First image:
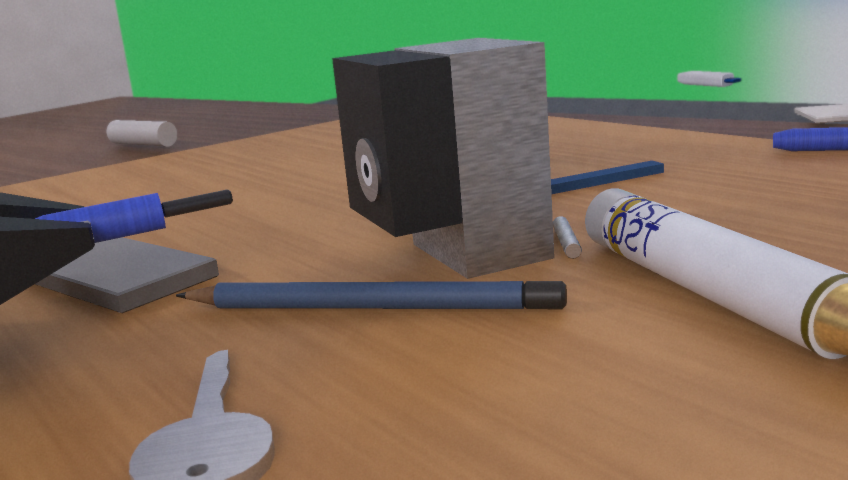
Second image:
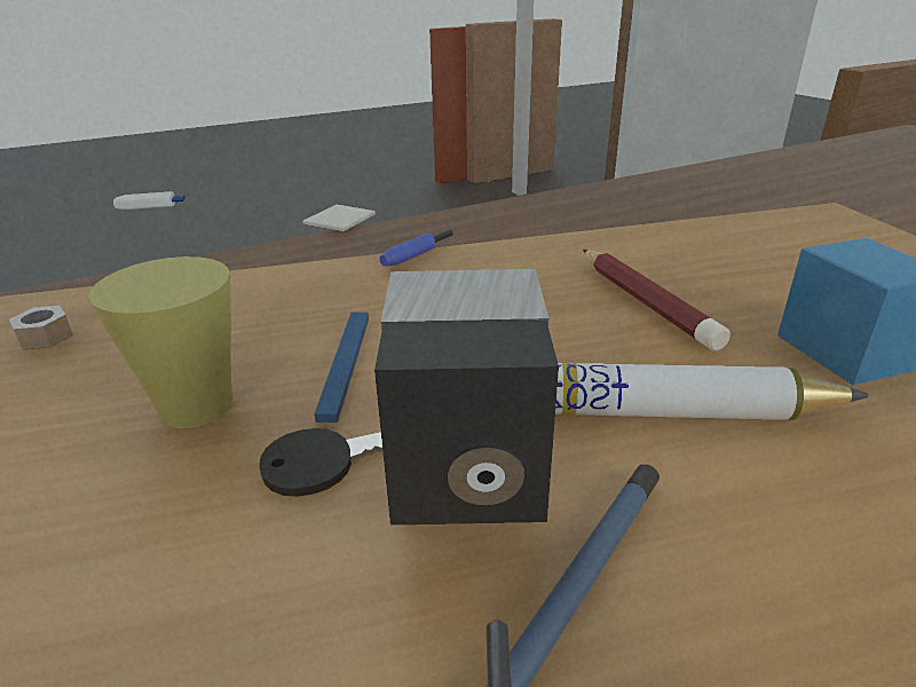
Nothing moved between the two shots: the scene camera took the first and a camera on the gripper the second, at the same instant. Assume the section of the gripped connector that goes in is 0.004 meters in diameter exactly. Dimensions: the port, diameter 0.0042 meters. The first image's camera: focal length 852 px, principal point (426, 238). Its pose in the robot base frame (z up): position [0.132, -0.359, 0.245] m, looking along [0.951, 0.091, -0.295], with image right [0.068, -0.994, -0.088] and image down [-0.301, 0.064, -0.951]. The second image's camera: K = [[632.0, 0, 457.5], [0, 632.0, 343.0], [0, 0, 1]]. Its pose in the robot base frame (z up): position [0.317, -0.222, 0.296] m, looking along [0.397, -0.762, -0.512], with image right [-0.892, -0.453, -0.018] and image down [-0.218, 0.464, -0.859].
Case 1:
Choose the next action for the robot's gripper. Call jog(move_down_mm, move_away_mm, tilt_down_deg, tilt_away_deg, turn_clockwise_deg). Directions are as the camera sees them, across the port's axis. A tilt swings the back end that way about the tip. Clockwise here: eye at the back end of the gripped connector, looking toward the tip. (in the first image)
jog(-0.5, 0.1, -1, -2, 0)

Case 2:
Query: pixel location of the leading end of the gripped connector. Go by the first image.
(231, 196)

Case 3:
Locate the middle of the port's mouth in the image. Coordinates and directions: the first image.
(366, 170)

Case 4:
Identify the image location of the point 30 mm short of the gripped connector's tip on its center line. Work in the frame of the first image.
(112, 220)

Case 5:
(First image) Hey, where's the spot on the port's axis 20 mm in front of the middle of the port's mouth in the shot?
(297, 182)

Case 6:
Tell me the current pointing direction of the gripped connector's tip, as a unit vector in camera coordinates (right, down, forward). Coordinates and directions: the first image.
[0.92, -0.22, 0.33]

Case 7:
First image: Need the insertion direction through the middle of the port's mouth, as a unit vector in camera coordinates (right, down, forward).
[0.91, -0.19, 0.36]

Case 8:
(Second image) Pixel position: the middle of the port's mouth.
(485, 477)

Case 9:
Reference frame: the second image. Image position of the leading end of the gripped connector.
(496, 624)

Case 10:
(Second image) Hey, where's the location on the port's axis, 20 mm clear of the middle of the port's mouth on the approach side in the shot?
(490, 545)

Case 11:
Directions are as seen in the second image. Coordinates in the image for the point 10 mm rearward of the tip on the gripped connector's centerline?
(499, 679)

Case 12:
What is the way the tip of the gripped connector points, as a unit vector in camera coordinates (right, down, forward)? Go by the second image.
[0.01, -0.54, 0.84]

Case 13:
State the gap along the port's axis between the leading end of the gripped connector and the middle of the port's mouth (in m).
0.0379 m

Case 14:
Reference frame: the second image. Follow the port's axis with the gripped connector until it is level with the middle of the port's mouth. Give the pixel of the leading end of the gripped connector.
(486, 478)

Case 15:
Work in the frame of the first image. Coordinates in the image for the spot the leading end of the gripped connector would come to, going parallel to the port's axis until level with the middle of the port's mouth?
(366, 172)

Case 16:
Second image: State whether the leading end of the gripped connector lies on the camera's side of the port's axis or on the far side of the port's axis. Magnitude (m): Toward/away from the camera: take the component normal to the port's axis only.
far side, 0.0005 m
